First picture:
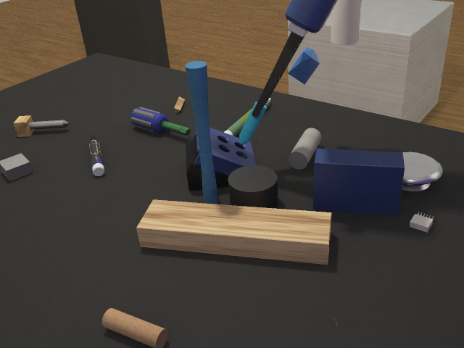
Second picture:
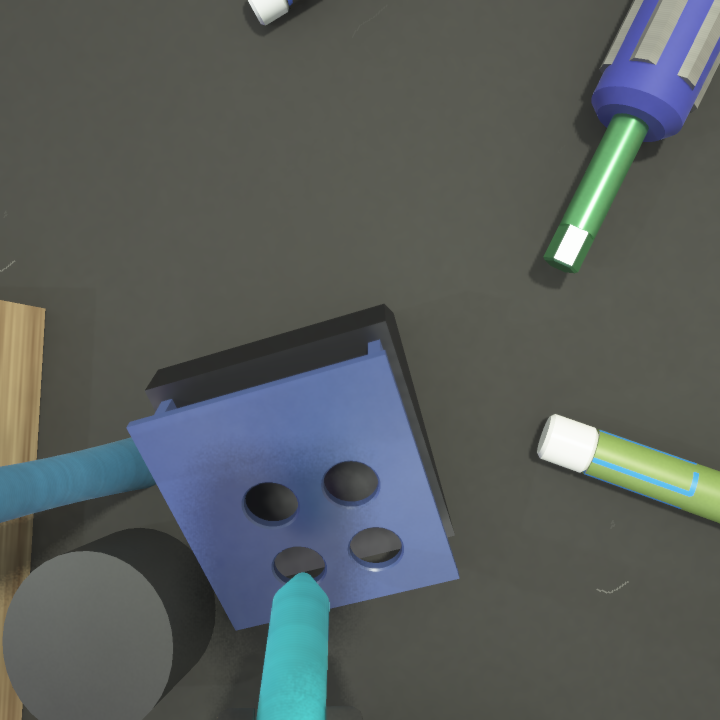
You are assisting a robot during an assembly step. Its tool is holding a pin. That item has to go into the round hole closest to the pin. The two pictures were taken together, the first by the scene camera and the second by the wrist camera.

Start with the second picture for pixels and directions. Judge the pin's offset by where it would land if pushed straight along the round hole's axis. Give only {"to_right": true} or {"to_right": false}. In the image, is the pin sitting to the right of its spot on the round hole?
{"to_right": true}
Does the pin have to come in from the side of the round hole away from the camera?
No
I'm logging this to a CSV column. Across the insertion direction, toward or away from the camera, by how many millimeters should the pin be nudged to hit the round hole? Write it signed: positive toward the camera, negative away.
-6.0
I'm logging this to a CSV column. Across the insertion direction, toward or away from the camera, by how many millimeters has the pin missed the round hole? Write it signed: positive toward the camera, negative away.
6.0
